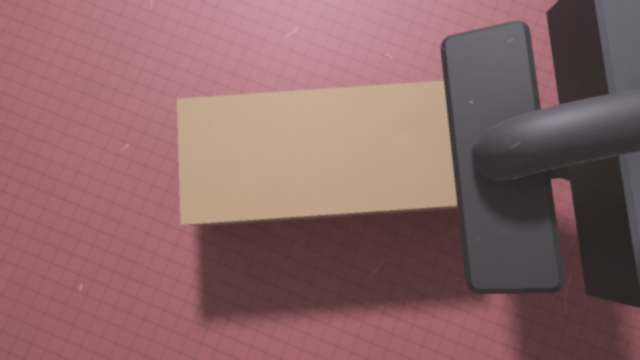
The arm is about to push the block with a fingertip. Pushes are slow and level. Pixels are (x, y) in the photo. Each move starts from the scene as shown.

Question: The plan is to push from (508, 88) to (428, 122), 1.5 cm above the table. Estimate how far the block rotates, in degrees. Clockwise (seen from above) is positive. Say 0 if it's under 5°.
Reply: 0

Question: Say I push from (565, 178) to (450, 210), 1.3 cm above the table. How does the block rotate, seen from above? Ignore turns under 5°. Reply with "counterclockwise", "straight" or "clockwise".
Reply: clockwise

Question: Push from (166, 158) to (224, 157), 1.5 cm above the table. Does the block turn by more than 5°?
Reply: No.
